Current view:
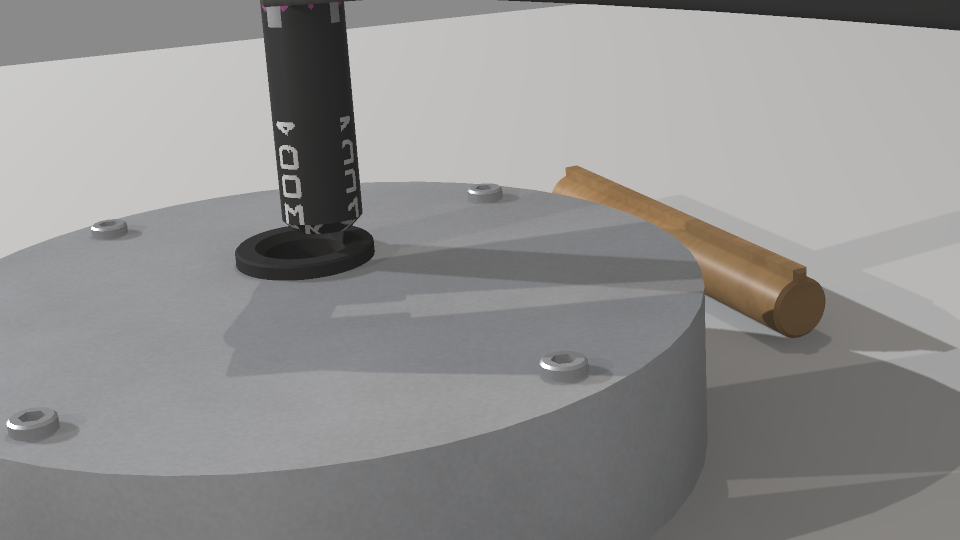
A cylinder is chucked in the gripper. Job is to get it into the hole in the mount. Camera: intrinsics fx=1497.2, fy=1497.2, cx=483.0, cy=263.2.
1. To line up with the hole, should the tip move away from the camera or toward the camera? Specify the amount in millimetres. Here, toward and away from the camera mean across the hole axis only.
toward, 1.3 mm

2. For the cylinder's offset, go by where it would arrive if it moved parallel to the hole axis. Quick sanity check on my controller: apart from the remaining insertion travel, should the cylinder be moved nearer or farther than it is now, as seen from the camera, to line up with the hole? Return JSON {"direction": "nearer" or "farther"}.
{"direction": "nearer"}

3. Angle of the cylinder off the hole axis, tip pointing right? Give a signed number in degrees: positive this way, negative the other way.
-1

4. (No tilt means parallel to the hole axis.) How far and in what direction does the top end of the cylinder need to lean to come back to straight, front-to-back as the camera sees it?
5° toward the camera

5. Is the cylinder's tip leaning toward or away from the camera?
It's leaning toward the camera.

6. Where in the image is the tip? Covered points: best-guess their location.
x=323, y=227

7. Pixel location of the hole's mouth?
x=304, y=243

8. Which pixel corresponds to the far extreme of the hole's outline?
x=303, y=231

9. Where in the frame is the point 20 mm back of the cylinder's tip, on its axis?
x=312, y=108

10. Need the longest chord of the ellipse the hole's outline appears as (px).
82 px

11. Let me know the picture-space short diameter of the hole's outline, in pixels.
24 px

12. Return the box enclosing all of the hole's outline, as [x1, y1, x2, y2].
[263, 230, 344, 256]

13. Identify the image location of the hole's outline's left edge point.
x=263, y=247

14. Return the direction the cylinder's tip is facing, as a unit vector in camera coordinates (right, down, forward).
[0.07, 0.97, 0.24]

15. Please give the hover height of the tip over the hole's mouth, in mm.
2.0 mm

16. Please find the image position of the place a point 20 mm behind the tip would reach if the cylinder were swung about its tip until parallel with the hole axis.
x=311, y=110

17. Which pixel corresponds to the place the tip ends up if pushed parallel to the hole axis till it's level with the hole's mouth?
x=324, y=238

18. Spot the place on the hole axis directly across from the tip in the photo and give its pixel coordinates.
x=302, y=232

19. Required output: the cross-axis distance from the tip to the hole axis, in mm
3.7 mm
